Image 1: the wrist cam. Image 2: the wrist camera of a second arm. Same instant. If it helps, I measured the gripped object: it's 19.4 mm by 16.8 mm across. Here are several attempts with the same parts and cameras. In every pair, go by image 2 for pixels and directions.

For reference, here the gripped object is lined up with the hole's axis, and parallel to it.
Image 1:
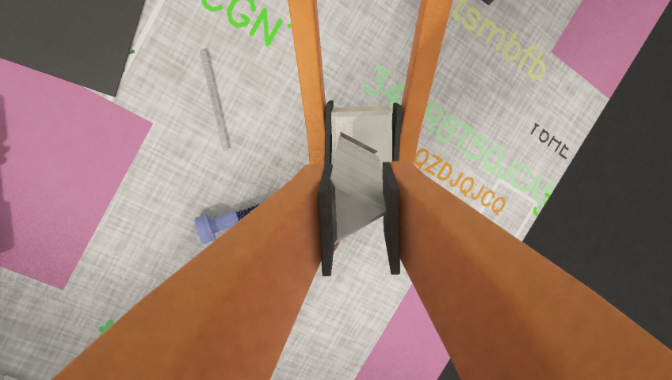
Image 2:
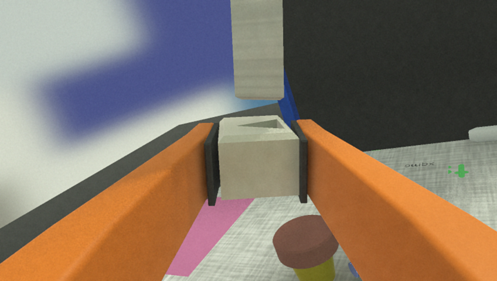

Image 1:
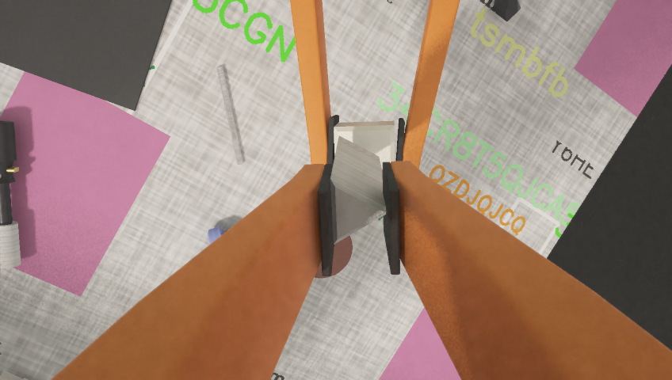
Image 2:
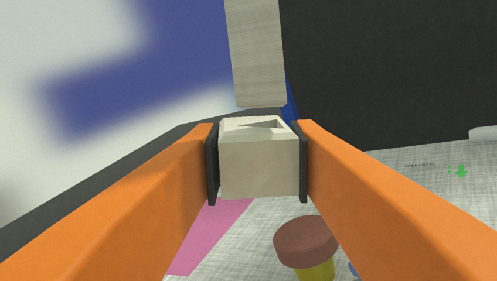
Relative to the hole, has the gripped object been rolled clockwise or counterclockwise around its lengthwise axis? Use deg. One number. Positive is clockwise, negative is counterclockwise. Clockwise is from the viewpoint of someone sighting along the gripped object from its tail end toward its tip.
0
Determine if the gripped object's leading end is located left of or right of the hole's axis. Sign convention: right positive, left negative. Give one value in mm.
0.9
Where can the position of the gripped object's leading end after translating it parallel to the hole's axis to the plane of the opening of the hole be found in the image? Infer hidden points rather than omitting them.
[268, 127]
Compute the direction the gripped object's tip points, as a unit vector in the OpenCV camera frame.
[0.11, 0.97, 0.20]
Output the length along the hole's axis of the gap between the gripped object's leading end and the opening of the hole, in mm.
7.9

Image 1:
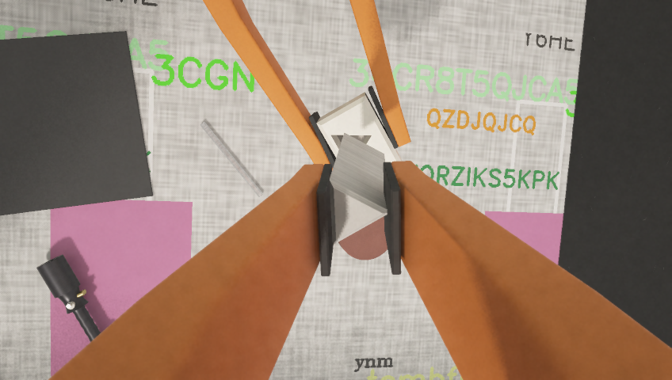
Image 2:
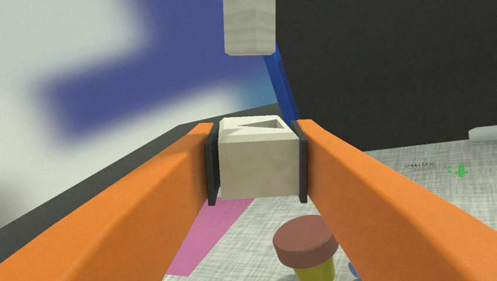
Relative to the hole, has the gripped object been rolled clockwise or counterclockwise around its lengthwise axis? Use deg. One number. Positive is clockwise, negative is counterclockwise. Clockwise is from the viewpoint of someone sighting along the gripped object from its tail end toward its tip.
27
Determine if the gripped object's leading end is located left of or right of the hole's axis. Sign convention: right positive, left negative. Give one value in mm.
-4.2
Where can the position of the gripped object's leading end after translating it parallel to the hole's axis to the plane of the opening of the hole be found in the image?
[254, 124]
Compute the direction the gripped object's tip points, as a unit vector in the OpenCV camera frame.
[0.02, 0.97, 0.23]
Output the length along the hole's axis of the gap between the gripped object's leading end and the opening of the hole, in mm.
25.9

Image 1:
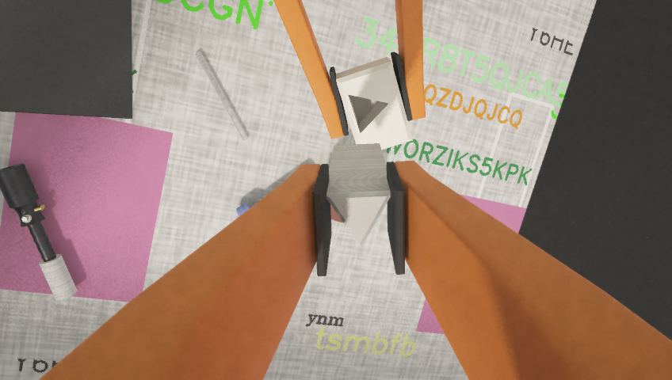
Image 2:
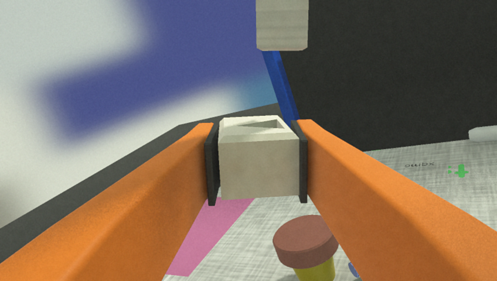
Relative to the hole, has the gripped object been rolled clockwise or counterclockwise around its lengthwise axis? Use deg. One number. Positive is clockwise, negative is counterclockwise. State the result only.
-15
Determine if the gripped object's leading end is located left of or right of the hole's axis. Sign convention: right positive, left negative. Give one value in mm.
7.3
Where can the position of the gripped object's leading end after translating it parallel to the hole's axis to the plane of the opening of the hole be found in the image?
[284, 117]
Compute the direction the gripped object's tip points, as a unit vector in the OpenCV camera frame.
[0.03, 0.94, 0.33]
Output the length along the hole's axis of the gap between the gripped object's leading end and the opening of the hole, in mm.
27.6

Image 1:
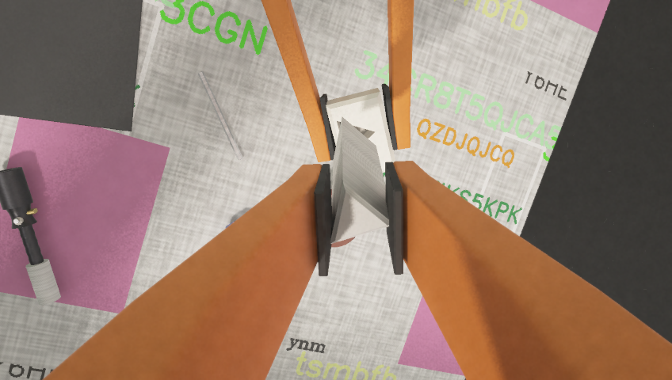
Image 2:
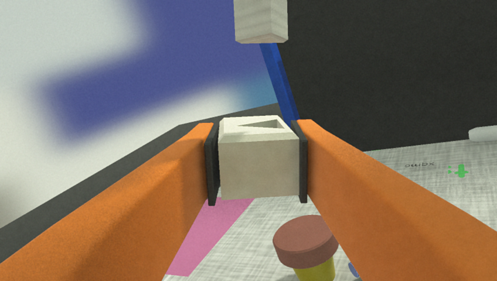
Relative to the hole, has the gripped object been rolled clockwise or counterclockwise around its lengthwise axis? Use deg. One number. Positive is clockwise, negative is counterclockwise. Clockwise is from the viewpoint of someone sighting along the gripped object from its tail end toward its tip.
25
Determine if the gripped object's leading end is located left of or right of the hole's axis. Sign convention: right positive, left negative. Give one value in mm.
0.6
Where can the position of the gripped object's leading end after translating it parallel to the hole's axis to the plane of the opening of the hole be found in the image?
[267, 126]
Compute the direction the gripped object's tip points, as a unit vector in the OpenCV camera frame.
[0.04, 0.99, 0.15]
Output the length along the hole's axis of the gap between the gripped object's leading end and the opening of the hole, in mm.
30.4

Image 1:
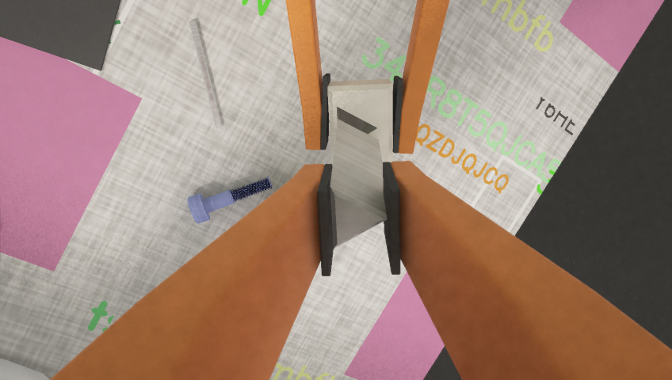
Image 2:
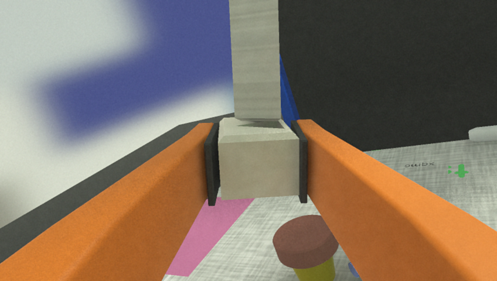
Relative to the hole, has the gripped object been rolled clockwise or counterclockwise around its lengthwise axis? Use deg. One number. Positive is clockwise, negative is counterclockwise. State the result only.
0
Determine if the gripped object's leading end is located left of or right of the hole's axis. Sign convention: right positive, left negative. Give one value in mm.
-0.9
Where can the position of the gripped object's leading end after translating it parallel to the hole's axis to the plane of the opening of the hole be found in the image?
[263, 122]
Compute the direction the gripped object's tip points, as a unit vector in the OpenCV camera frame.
[0.04, 0.99, 0.17]
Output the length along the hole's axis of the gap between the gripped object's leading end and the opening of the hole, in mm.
1.0
